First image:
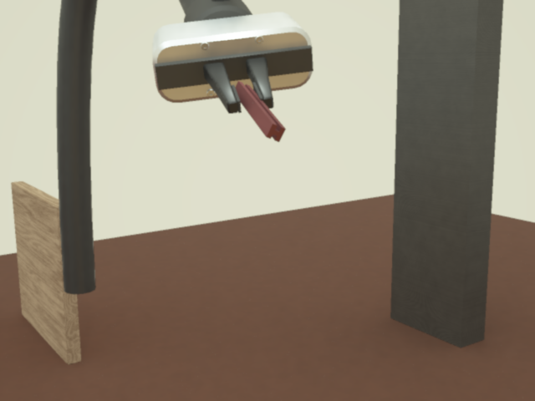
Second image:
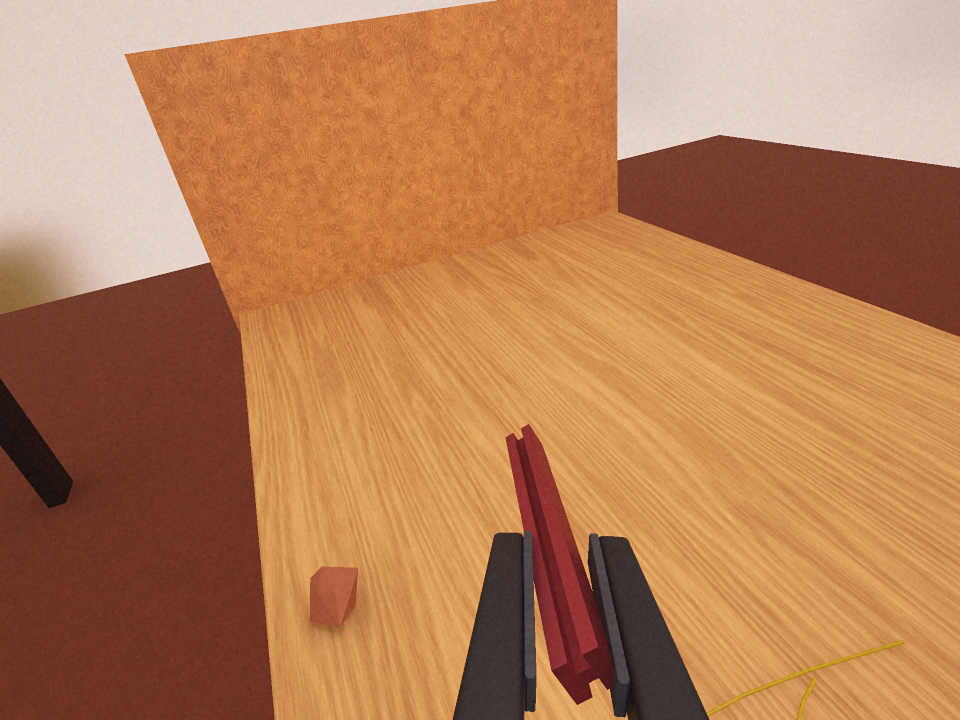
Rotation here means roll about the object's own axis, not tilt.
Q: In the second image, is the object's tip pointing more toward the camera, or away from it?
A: away
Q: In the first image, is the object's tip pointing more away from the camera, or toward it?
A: toward
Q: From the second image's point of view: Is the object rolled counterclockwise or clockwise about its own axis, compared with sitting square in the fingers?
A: counterclockwise
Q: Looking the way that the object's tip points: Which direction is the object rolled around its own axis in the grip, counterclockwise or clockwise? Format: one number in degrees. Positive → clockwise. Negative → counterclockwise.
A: -31
